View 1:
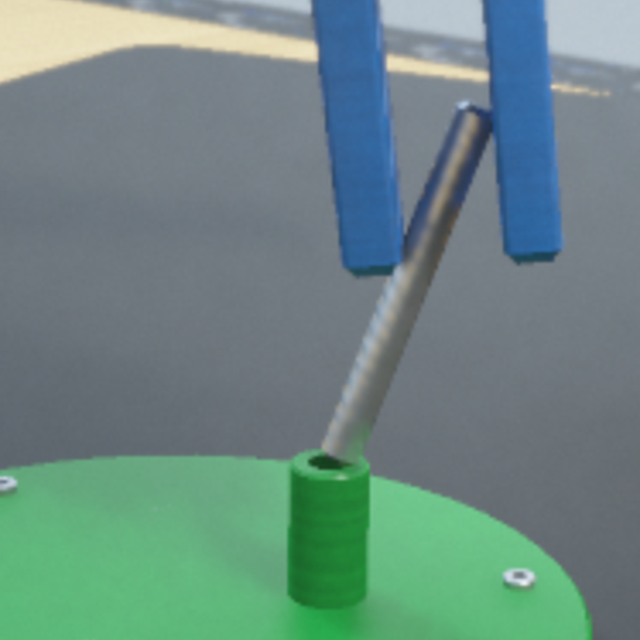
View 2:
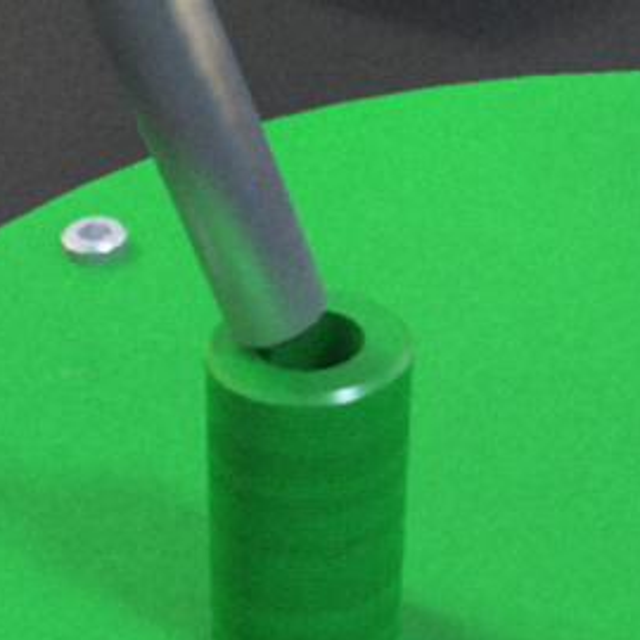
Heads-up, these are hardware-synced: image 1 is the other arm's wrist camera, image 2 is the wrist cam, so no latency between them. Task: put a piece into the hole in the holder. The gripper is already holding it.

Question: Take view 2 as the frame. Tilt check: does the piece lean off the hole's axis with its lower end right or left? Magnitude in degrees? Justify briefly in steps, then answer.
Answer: Lower end at [283, 324]
10 mm back along its center line: [211, 152]
If it were straight, that would be at [284, 130]
The difference has a component of 73.4 px left
At about 22.77 px/mm, that's 73.4 / 22.77 = 3.2 mm
Its back end leans asin(3.2 / 10) = 19° that way, so its lower end points right
Final answer: Right, 19°

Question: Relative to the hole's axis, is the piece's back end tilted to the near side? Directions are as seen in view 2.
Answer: Yes

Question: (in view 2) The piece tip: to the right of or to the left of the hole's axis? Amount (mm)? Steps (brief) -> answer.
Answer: Lower end at [283, 324], hole at [308, 340]
Gap along the axis ≈ 0.7 mm
Pushed straight in, it lands at [283, 337]
Its miss has a component of 24.4 px left
Scale that way ≈ 21.42 px/mm
Offset = 24.4 / 21.42 = 1.1 mm
Final answer: Left, 1.1 mm
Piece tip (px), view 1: [338, 458]
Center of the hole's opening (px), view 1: [329, 462]
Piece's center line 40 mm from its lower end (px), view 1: [460, 153]
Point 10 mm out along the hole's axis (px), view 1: [331, 384]
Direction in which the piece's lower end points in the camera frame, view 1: [-0.38, 0.86, 0.34]
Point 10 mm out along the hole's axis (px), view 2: [310, 147]
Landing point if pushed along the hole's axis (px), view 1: [338, 464]

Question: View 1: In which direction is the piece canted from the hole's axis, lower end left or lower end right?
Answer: Left

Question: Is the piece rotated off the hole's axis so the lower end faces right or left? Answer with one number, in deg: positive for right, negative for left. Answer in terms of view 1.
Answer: -19
